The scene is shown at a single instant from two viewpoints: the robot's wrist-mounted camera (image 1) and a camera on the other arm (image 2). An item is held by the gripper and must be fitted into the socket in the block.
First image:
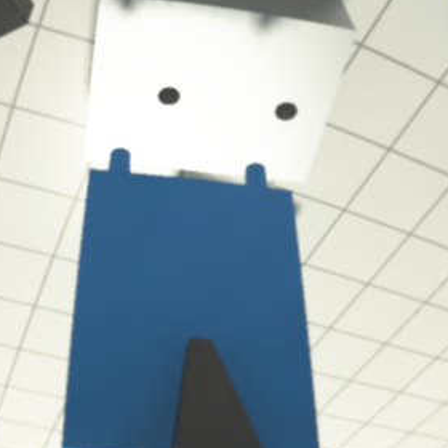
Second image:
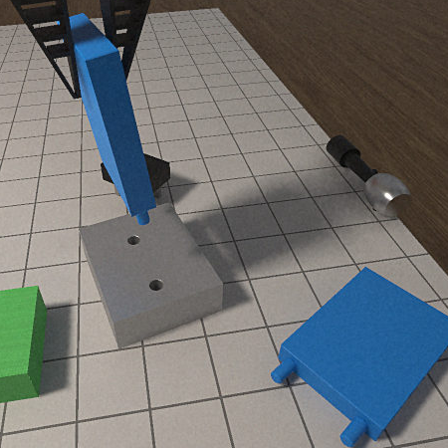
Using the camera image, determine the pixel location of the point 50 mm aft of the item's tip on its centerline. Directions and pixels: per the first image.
[188, 331]
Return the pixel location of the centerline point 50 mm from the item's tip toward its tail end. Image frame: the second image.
[105, 108]
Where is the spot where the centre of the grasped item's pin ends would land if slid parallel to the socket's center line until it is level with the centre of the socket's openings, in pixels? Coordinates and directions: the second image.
[137, 245]
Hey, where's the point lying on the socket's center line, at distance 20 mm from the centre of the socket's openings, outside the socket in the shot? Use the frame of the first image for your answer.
[233, 144]
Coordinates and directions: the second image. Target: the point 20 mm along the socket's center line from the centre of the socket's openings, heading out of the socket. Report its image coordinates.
[141, 232]
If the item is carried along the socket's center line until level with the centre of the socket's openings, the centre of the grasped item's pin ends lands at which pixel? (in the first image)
[185, 96]
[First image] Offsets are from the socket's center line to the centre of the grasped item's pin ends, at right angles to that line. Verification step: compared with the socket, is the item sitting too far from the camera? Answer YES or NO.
NO
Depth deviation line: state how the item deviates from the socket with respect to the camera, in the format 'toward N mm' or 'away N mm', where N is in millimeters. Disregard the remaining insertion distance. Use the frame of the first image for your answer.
toward 3.6 mm
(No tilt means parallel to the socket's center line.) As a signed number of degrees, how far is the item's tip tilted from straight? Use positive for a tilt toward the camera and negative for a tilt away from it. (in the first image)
+7°
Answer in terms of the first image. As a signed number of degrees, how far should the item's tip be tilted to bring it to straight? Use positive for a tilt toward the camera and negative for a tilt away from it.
-7°
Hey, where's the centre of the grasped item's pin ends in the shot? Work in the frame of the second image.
[132, 200]
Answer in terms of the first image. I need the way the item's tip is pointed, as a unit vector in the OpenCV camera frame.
[-0.02, -0.86, 0.51]
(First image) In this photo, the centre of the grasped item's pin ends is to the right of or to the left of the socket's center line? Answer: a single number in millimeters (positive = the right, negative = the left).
-11.6
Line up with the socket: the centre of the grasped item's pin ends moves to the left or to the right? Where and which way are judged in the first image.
Right
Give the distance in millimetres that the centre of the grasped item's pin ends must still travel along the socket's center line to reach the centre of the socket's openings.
29.9 mm
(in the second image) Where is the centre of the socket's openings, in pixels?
[144, 261]
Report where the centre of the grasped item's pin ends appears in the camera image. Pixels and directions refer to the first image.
[188, 160]
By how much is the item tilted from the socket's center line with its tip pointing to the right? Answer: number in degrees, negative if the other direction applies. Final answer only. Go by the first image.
2
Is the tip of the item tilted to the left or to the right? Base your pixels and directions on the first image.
The tip is tilted to the right.
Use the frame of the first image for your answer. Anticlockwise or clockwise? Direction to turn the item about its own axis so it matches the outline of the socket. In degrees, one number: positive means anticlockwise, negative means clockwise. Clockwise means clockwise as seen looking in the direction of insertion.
0
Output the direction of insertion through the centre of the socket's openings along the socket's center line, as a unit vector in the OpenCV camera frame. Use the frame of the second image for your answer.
[0.04, 0.77, 0.64]
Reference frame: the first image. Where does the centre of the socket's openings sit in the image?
[228, 103]
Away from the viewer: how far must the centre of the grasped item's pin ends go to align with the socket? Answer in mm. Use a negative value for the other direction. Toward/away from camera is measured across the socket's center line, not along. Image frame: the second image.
-12.0
